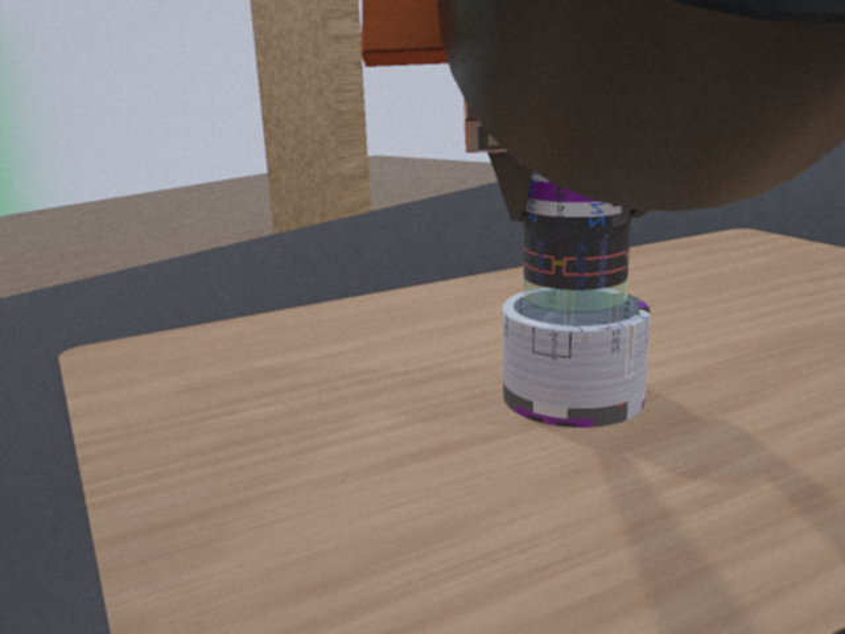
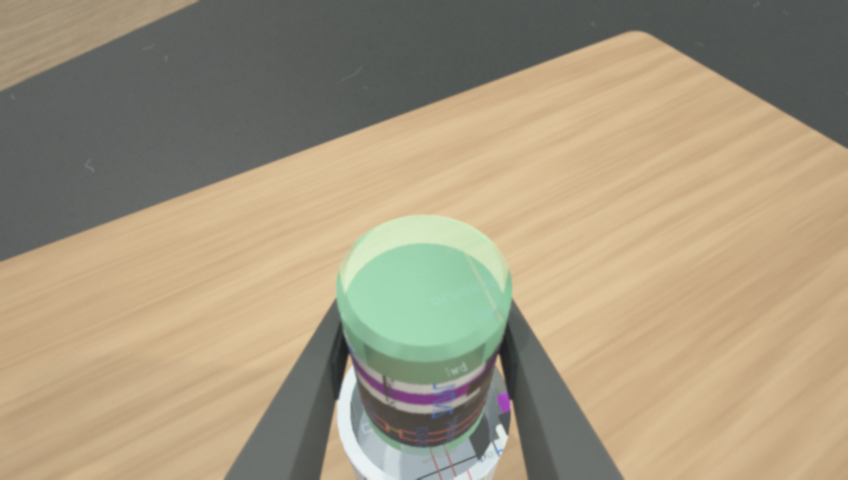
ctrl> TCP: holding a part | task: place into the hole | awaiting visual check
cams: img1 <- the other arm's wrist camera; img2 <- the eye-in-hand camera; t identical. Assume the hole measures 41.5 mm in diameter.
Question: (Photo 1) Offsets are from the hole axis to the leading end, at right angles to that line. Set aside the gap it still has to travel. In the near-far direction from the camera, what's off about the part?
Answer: It's too far from the camera.

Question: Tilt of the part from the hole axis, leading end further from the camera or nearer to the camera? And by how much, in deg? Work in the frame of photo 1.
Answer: 0°

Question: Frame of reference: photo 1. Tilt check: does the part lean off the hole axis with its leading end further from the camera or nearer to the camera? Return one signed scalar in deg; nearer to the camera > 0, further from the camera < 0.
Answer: 0

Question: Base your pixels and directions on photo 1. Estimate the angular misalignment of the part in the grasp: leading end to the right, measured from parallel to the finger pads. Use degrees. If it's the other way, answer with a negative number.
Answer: 0
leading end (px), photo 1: [574, 300]
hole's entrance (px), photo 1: [575, 306]
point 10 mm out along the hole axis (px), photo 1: [576, 277]
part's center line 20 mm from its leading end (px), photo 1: [575, 242]
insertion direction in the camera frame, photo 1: [0.04, 0.95, 0.32]
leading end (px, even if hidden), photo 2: [423, 394]
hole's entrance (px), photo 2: [424, 403]
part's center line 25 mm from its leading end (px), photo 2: [423, 353]
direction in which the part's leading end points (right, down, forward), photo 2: [0.00, 0.63, 0.77]
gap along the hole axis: 1 mm
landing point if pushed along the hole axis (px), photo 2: [423, 395]
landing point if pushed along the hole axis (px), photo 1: [574, 303]

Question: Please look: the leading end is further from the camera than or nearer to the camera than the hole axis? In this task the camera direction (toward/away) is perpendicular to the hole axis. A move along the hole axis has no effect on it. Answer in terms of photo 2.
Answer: further
